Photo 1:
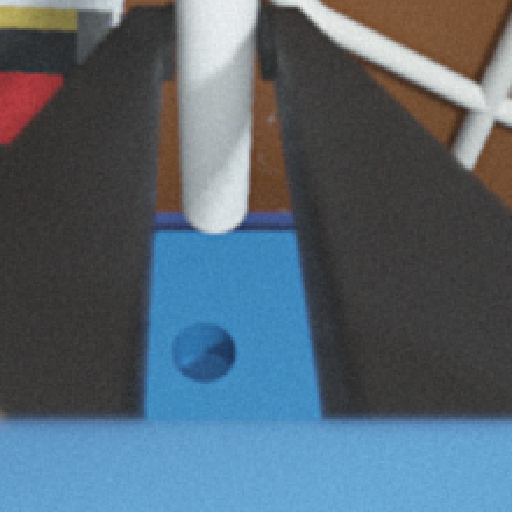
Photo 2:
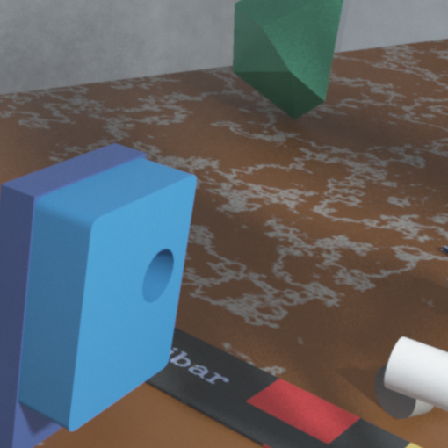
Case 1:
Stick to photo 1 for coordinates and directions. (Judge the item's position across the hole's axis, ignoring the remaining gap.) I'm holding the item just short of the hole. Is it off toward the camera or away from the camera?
It's off toward the camera.
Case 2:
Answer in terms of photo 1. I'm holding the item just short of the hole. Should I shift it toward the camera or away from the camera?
I should shift it away from the camera.
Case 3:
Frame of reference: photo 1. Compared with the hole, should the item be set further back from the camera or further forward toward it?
Further back
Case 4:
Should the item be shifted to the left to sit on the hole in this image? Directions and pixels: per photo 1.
Yes
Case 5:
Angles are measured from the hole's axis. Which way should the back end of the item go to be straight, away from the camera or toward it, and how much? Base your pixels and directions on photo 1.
Away from the camera, 2 degrees.
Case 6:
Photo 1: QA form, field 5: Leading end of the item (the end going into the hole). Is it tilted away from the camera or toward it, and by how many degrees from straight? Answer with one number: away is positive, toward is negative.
2°
